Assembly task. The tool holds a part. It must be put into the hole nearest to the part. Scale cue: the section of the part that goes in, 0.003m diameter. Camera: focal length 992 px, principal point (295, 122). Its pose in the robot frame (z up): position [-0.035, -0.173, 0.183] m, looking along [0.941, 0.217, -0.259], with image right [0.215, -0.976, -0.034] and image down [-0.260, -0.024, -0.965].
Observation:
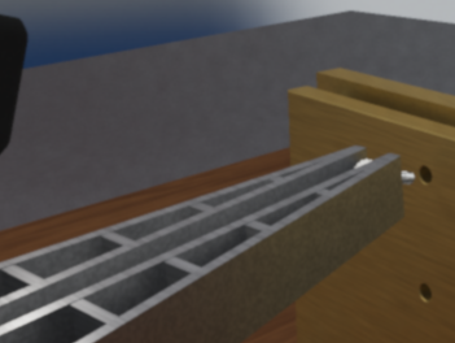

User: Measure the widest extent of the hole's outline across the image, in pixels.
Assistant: 18 px

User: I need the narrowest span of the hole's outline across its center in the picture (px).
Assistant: 11 px

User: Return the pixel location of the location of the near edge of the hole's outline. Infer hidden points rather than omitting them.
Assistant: (430, 173)

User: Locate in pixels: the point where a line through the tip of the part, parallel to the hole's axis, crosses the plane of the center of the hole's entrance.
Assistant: (425, 173)

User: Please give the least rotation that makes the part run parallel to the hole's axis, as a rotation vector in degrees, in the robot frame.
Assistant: [-12, -13, -19]

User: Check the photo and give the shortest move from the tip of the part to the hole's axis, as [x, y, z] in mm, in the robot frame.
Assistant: [0.0, 0.0, -0.3]

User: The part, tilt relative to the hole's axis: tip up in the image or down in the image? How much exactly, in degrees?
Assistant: Down, 9 degrees

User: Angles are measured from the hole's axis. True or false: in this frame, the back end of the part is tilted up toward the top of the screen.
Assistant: True

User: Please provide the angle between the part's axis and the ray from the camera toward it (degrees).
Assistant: 27 degrees

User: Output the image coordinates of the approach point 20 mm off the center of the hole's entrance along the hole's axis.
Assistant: (361, 192)

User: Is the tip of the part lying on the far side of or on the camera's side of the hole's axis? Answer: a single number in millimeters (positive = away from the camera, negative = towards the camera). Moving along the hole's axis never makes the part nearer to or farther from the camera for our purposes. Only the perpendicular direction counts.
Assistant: 0

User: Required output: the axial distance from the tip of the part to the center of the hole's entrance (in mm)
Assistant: 5 mm

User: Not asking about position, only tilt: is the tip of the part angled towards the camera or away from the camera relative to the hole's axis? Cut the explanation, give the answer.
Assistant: Away

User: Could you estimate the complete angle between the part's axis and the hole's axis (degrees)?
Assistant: 27 degrees
